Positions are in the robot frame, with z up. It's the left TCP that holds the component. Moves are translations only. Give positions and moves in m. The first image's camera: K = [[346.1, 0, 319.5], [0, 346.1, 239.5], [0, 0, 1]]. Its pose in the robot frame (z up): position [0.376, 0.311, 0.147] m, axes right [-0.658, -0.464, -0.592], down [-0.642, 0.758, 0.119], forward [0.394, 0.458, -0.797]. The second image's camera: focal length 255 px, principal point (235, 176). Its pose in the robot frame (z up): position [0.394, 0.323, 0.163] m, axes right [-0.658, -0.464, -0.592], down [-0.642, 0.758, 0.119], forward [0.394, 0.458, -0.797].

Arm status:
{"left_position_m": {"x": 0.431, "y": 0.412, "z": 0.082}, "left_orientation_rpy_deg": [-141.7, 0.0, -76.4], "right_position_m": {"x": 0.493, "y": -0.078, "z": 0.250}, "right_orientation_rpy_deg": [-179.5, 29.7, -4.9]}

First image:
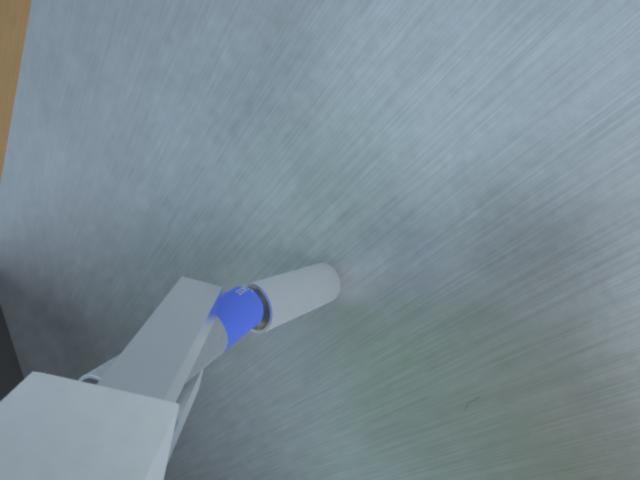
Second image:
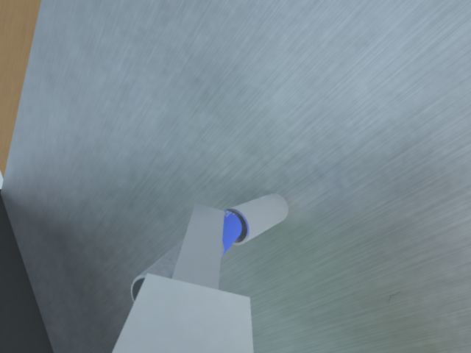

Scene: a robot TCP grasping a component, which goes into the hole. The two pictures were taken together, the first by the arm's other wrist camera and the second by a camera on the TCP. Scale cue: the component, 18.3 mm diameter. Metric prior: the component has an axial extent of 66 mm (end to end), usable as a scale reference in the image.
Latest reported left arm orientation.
[-141.7, 0.0, -76.4]
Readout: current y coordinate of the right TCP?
-0.078 m
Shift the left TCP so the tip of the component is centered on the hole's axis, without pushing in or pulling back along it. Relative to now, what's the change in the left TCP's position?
{"x": -0.003, "y": -0.001, "z": 0.000}
